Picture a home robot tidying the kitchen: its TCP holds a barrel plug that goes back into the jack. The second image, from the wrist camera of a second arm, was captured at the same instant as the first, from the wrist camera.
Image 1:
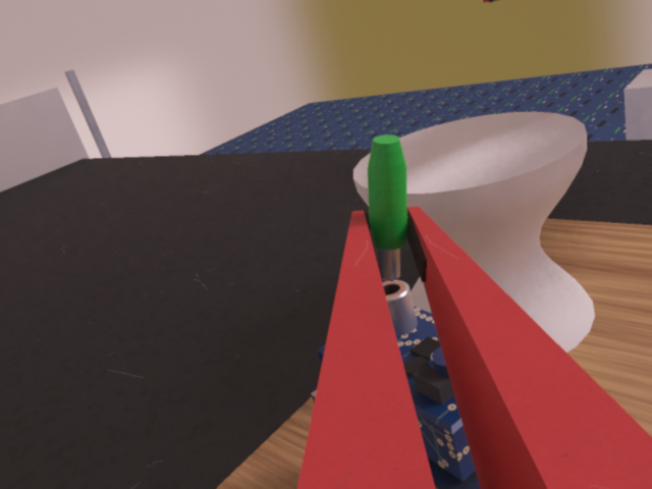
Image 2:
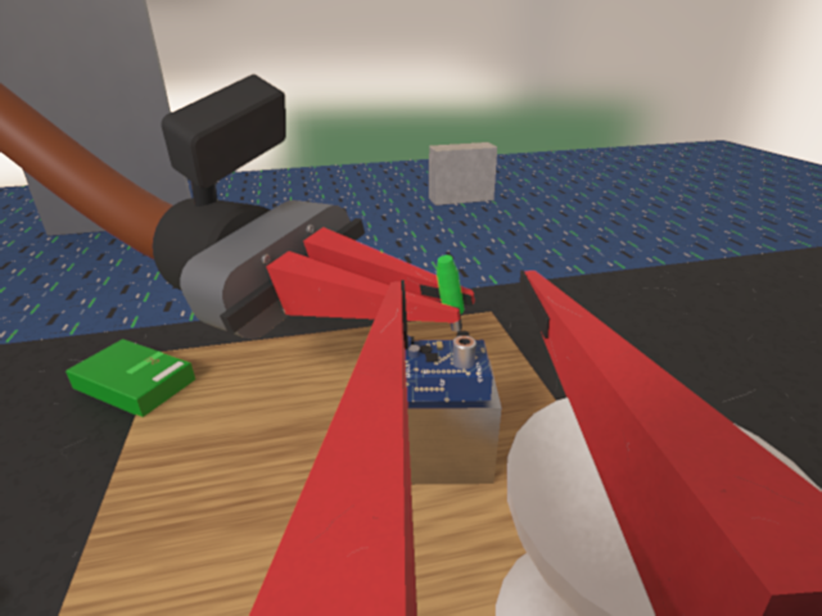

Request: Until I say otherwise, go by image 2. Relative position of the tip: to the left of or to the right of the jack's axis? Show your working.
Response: Tip at [457, 329], jack at [464, 341]
Gap along the axis ≈ 5.8 mm
Pushed straight in, it lands at [456, 339]
Its miss has a component of 8.1 px left
Scale that way ≈ 2.14 px/mm
Offset = 8.1 / 2.14 = 3.8 mm
Answer: Left
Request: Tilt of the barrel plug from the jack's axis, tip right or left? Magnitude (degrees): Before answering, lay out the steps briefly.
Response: Tip at [457, 329]
30 mm back along its center line: [447, 275]
If it were straight, that would be at [459, 270]
The difference has a component of 11.4 px left
At about 2.31 px/mm, that's 11.4 / 2.31 = 4.9 mm
Its upper end leans asin(4.9 / 30) = 9° that way, so its tip points right
Answer: Right, 9°
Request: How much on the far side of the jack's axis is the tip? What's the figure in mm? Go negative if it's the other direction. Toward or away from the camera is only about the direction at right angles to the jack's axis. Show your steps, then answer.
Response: Image 2: tip at [457, 329], jack at [464, 341]
Image 1: tip at [389, 277], jack at [389, 289]
Let g be the gap along the axis, d the offset away from image 2's camera, and s the offset to the right in image 2
s ≈ -3.8 mm
In image 2 it looks 5.6 mm out along the axis: 0.84 g + 0.54 d + 0.01 s = 5.6
In image 1 it looks 0.7 mm across the axis (right is positive): -0.88 d - 0.48 s = 0.7
Solving: g = 5.9 mm, d = 1.3 mm
Answer: 1.3
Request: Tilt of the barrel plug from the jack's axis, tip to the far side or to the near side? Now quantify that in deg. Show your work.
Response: Tip at [457, 329]
30 mm back along its center line: [447, 275]
If it were straight, that would be at [459, 270]
The difference has a component of 3.4 px to the near side
At about 0.98 px/mm, that's 3.4 / 0.98 = 3.5 mm
Its upper end leans asin(3.5 / 30) = 7° that way, so its tip points to the far side
Answer: Far side, 7°
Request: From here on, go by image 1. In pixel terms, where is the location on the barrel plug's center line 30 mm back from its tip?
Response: [387, 171]
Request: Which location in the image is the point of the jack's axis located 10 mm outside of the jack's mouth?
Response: [381, 257]
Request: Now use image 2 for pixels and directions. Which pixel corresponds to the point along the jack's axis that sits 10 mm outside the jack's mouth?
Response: [465, 323]
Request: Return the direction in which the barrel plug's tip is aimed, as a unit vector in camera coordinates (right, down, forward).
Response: [0.19, 0.81, 0.56]
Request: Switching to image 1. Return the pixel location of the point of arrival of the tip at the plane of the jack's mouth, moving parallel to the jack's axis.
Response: [394, 296]
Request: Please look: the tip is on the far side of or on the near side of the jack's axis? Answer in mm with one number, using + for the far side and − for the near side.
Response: -4.0
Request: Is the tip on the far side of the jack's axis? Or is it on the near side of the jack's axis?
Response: Near side
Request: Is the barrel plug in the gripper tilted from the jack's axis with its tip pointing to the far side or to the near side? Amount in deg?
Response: Far side, 5°
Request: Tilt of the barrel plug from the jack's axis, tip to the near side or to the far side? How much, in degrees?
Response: Far side, 5°
